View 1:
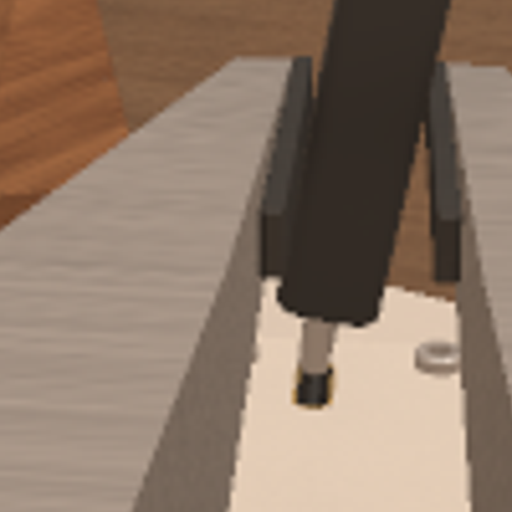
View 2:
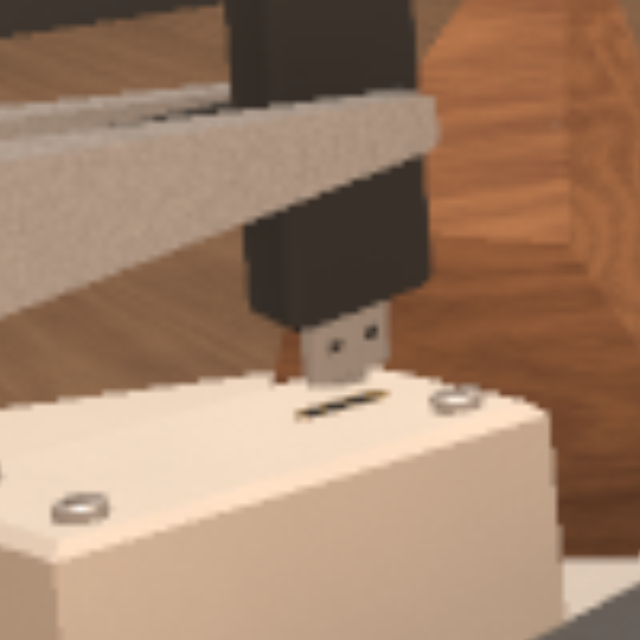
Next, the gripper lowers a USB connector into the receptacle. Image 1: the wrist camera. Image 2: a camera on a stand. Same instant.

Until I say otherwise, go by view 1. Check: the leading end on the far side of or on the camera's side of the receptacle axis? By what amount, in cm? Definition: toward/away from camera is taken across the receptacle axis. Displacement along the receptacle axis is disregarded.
0.09 cm to the far side

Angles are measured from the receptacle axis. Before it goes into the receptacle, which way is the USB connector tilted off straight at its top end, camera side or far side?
Camera side

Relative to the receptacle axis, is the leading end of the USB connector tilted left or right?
left

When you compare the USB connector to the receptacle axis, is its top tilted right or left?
right
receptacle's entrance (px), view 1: [314, 384]
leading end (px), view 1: [314, 351]
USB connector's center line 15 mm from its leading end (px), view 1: [348, 192]
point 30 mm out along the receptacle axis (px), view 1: [320, 36]
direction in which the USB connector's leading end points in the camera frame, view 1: [-0.21, 0.94, 0.28]
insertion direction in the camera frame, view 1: [-0.04, 0.98, 0.19]
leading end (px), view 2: [347, 371]
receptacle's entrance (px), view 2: [341, 404]
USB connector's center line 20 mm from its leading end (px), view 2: [330, 153]
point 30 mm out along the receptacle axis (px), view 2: [312, 59]
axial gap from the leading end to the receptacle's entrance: 0.27 cm
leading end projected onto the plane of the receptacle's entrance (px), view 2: [350, 402]
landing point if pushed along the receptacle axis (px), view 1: [314, 380]
